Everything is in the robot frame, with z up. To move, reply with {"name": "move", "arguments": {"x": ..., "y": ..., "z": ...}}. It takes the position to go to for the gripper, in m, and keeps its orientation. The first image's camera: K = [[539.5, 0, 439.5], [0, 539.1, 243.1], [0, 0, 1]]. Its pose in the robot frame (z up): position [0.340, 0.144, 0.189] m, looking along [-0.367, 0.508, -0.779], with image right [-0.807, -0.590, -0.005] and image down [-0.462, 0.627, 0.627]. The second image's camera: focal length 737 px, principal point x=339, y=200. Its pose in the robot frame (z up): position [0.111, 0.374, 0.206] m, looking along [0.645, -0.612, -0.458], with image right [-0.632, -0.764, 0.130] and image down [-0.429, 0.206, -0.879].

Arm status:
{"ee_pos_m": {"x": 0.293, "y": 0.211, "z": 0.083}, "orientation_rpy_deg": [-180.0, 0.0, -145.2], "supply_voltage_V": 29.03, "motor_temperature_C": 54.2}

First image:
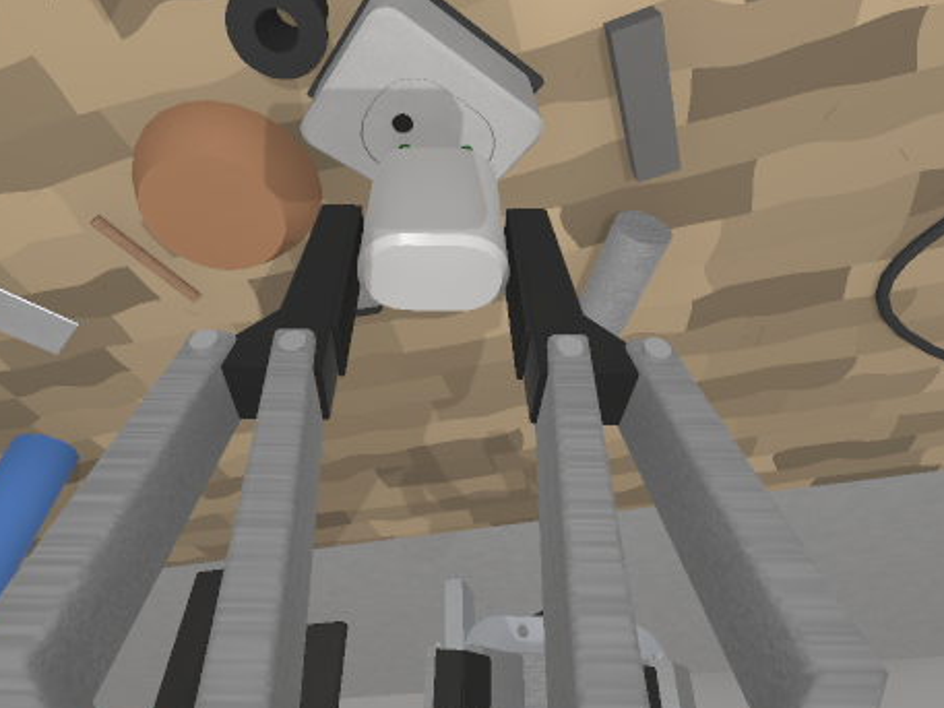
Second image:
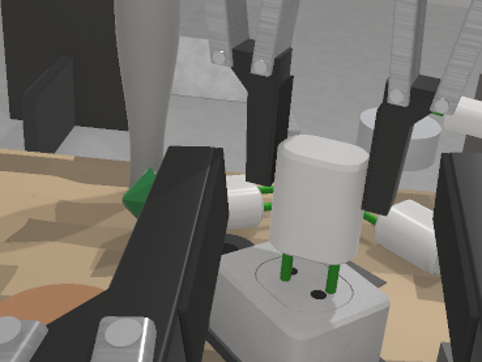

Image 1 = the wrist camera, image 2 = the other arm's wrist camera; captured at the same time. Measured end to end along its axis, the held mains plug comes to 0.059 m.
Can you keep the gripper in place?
{"name": "move", "arguments": {"x": 0.293, "y": 0.211, "z": 0.083}}
